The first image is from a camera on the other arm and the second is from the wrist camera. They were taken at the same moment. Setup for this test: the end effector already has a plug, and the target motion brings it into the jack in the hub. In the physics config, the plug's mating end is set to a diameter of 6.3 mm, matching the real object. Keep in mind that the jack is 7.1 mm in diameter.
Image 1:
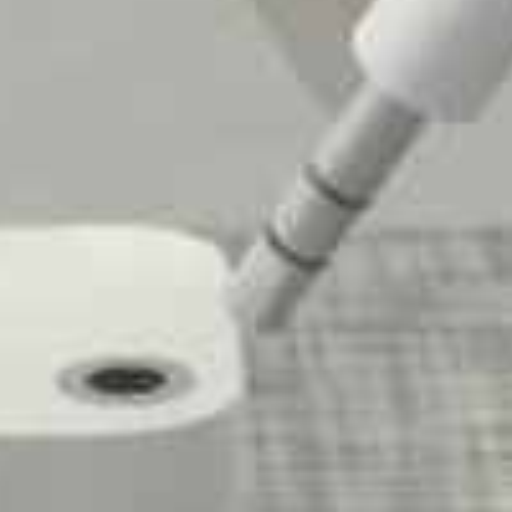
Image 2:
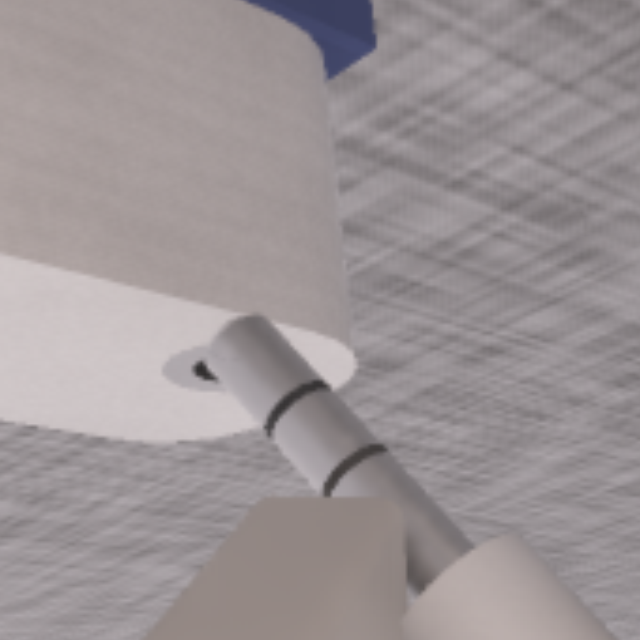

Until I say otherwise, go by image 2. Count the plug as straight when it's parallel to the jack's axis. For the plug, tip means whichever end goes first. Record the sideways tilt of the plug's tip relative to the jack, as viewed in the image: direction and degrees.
Left, 31.1°
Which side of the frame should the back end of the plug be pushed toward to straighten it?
Left
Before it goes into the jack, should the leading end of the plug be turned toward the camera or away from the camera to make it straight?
toward
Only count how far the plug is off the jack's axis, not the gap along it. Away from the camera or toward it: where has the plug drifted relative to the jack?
Toward it
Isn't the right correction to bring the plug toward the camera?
No
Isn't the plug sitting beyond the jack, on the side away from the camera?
No
